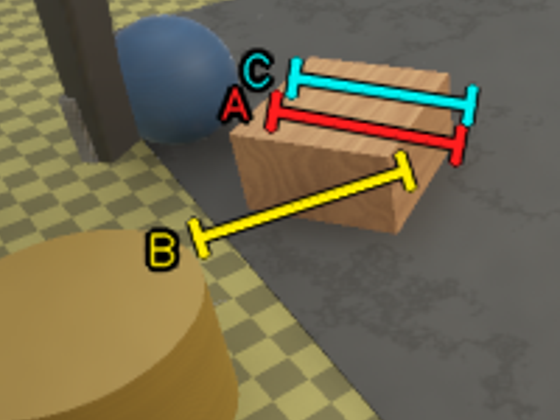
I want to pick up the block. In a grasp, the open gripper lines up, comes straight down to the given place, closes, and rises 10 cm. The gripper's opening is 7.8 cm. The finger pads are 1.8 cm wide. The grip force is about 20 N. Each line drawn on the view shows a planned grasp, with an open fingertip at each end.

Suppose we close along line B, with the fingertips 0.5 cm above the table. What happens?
A finger hits the block on the way in.
